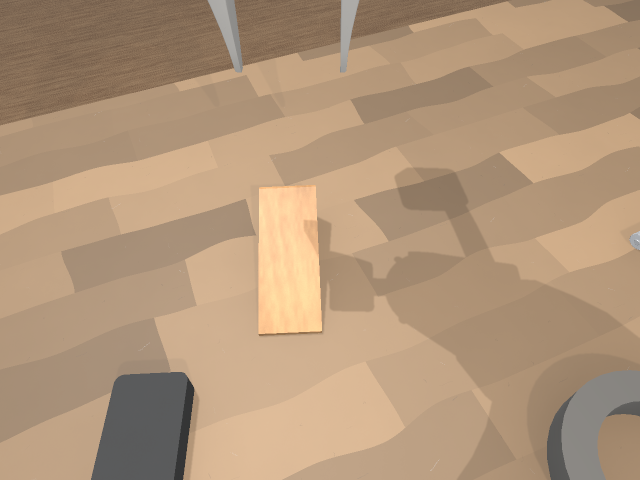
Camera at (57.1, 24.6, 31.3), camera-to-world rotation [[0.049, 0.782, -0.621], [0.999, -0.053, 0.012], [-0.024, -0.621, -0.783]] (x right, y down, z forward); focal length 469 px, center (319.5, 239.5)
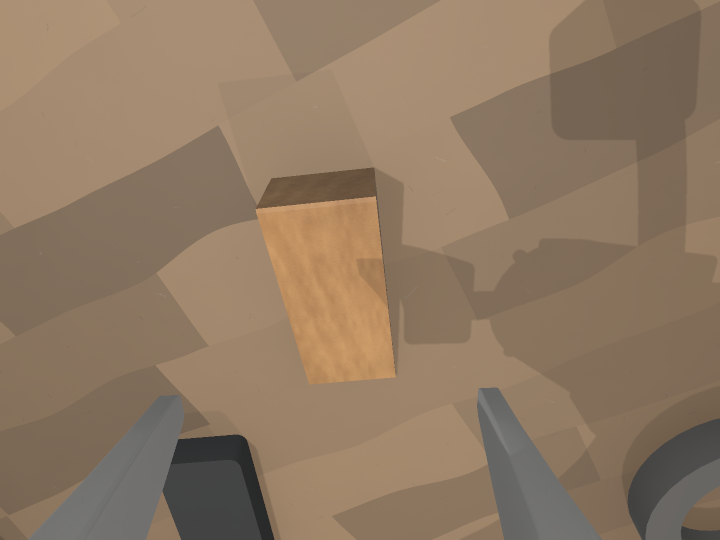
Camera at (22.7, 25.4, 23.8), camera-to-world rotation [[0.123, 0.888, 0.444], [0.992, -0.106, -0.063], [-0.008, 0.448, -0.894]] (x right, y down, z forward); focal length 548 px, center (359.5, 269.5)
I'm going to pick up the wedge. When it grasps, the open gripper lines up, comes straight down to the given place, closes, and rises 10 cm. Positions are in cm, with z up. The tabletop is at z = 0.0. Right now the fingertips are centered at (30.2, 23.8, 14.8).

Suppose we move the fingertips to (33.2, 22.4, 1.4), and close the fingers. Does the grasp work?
Yes.
